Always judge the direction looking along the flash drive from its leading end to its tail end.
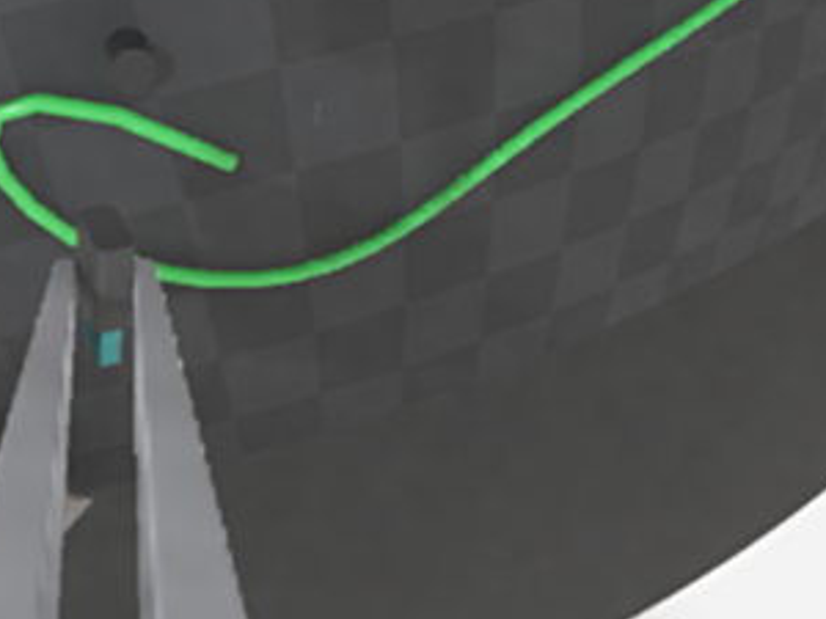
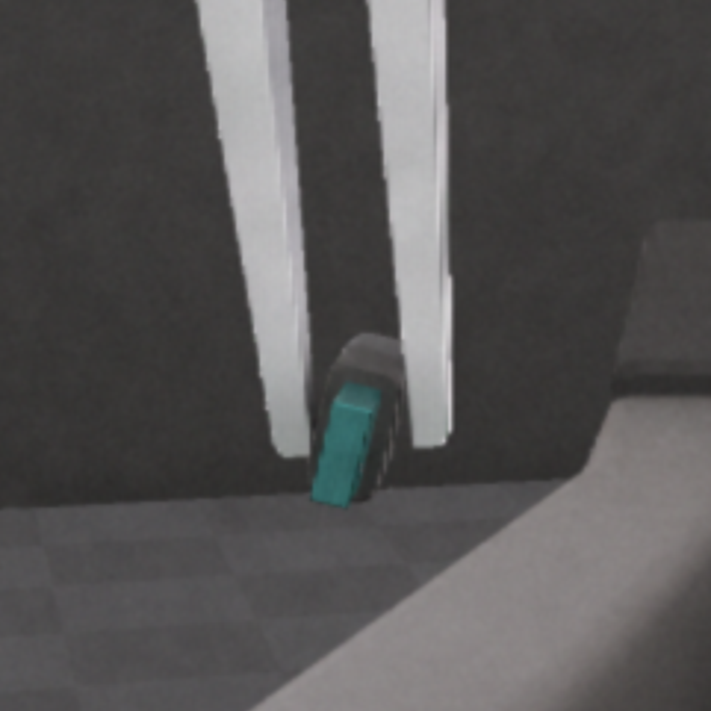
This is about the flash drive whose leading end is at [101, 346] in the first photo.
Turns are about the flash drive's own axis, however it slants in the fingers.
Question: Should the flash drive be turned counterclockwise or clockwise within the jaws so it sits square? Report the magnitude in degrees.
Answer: counterclockwise, 18.8°

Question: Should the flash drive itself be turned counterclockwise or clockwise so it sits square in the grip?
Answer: counterclockwise
